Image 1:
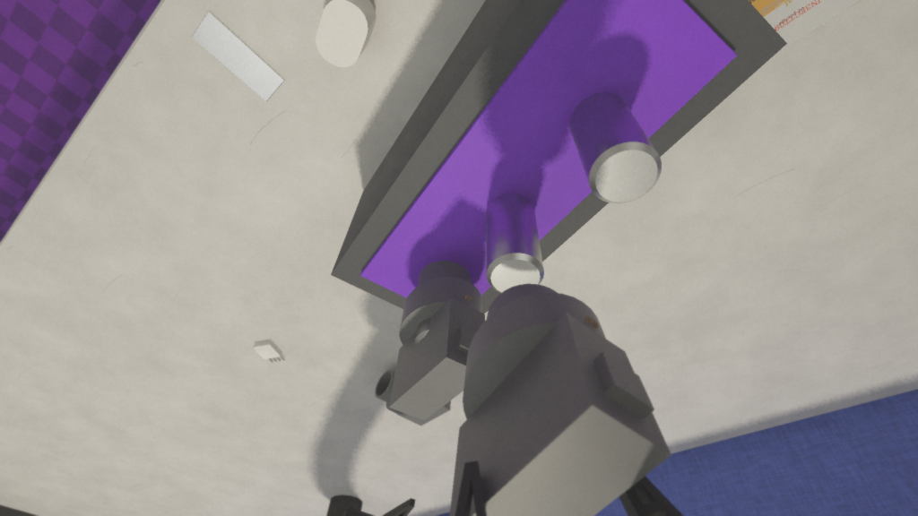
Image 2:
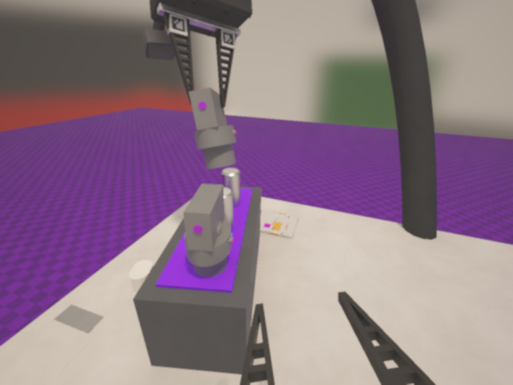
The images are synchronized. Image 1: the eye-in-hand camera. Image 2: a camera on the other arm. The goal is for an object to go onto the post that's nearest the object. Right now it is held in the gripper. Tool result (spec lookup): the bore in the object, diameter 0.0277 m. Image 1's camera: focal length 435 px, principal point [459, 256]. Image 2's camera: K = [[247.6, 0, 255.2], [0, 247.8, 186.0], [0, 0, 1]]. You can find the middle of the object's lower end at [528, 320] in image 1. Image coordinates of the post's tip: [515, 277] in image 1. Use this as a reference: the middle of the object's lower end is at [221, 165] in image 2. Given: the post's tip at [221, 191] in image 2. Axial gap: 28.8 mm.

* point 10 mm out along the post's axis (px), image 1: [516, 294]
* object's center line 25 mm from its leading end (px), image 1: [533, 360]
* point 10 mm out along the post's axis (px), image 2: [221, 183]
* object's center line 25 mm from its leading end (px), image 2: [216, 143]
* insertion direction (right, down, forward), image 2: [-0.02, 0.90, 0.43]
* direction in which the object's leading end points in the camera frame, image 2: [0.18, 0.97, 0.19]
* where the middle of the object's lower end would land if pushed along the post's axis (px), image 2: [222, 189]
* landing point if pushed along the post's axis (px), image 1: [523, 270]
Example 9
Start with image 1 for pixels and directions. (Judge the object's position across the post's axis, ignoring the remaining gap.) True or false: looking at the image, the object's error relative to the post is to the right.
True
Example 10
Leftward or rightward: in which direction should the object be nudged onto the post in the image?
Leftward
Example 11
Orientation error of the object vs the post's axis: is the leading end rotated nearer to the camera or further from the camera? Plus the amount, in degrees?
18 degrees further
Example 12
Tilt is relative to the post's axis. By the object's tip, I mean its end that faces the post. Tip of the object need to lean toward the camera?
Yes
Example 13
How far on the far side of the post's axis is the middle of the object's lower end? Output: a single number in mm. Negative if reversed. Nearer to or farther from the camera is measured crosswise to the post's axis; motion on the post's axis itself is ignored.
-4.0
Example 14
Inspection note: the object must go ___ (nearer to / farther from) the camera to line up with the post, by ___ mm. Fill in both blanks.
Farther from, 4.0 mm
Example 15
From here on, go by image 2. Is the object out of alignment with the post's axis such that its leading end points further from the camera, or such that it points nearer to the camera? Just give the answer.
nearer
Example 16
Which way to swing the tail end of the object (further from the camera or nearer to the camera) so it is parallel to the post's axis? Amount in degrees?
16 degrees nearer
